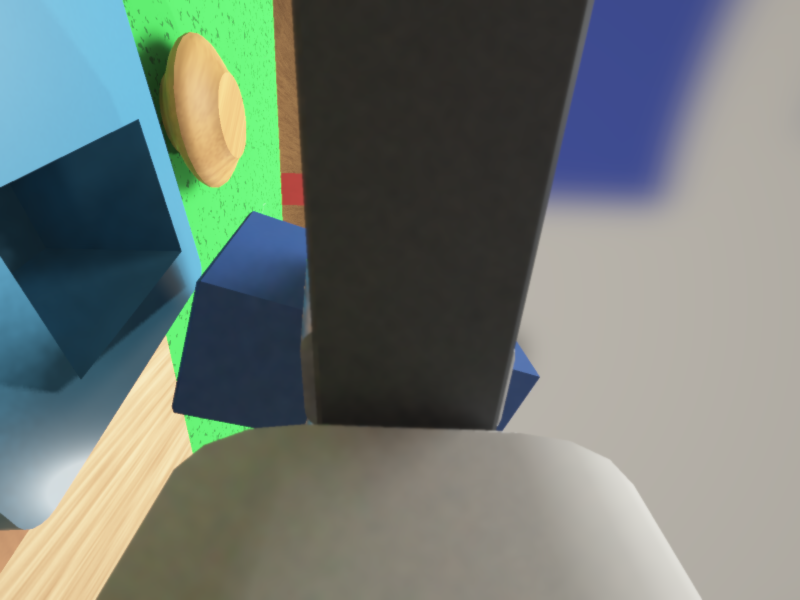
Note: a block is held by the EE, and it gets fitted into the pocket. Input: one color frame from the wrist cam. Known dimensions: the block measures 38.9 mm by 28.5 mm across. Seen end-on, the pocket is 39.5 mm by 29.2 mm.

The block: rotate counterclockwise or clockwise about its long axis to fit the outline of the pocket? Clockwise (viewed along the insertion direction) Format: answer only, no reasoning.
counterclockwise

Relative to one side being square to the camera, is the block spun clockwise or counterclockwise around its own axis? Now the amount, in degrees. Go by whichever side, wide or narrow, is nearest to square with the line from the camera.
32° counterclockwise

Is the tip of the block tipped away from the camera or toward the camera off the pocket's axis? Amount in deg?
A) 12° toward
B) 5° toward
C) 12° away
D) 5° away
A

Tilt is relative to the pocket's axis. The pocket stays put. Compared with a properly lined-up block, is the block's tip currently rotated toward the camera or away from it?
The tip is rotated 12° toward the camera.

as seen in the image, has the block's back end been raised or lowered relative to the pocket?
it's been lowered.

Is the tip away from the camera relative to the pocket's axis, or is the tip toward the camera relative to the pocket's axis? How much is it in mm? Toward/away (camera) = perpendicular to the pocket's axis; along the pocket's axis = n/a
13.6 mm away

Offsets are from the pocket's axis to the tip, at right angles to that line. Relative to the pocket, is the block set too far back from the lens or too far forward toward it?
Too far back from the lens, 13.6 mm.
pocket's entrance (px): [112, 236]
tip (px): [215, 297]
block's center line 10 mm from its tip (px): [263, 310]
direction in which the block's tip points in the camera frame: [-0.92, -0.29, -0.28]
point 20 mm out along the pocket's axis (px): [230, 239]
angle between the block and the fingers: 96°
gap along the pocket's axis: 11.9 mm
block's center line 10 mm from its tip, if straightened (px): [263, 298]
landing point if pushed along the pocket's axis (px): [157, 296]
